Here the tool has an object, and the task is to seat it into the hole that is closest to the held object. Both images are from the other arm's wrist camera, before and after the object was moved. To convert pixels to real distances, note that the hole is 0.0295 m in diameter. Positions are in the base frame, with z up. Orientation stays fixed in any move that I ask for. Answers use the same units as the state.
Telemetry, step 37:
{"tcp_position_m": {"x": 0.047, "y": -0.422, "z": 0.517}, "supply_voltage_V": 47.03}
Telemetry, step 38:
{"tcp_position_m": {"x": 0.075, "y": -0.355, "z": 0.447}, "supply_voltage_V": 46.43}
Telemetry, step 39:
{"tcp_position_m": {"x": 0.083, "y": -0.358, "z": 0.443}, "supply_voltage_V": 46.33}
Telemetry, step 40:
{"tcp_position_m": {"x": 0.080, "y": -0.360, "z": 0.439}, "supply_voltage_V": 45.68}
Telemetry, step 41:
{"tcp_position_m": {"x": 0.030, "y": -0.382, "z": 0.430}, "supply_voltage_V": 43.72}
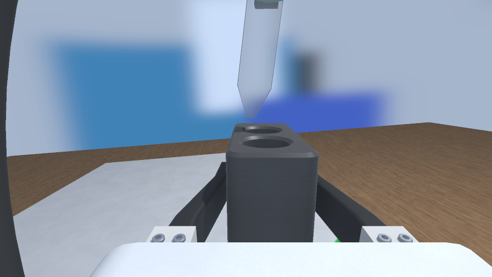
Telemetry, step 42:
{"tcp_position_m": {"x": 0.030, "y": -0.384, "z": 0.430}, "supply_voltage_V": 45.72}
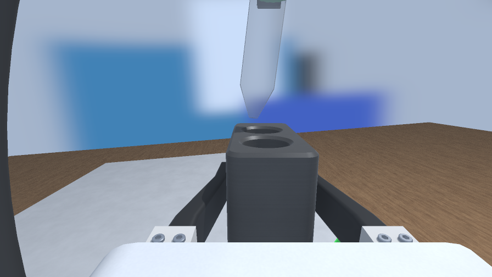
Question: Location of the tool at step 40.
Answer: {"x": 0.080, "y": -0.360, "z": 0.439}
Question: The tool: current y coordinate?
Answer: -0.384 m
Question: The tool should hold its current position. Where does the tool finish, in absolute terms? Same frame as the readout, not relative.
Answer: {"x": 0.030, "y": -0.384, "z": 0.430}
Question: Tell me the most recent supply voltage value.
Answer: 45.72 V
